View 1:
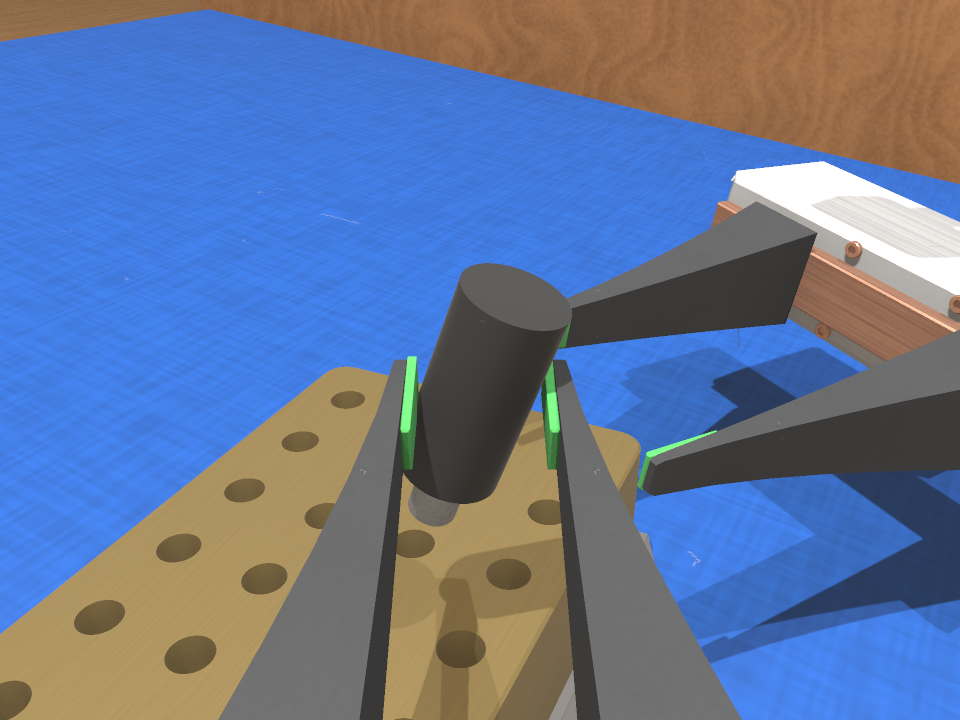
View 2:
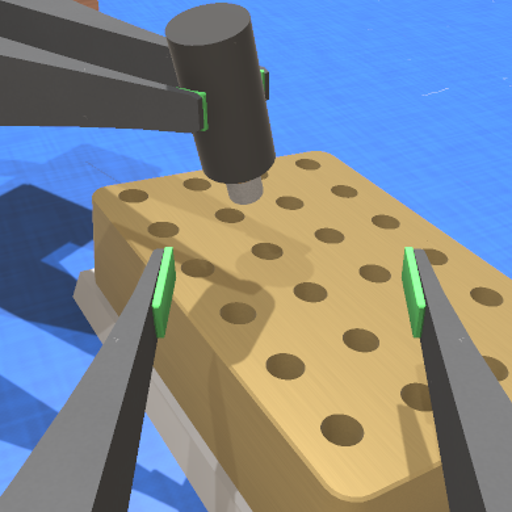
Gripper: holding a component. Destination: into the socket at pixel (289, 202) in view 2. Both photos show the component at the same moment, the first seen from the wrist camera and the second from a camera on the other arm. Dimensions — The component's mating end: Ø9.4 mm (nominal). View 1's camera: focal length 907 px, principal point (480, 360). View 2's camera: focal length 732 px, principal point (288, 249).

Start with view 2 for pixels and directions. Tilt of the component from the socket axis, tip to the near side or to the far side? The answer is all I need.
far side
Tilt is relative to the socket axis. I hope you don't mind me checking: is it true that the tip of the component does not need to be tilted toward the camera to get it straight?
No
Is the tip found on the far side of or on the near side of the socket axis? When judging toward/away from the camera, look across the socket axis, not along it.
near side
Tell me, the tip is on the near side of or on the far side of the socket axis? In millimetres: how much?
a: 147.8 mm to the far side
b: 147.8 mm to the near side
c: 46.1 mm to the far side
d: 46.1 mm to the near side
d
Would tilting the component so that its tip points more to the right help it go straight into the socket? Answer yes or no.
no
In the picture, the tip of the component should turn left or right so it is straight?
left
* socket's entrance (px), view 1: (190, 654)
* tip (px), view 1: (431, 509)
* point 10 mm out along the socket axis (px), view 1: (182, 615)
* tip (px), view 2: (246, 193)
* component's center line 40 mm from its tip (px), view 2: (216, 60)
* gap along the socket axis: 25.7 mm
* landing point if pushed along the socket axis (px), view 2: (239, 273)
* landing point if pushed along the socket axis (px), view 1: (434, 609)
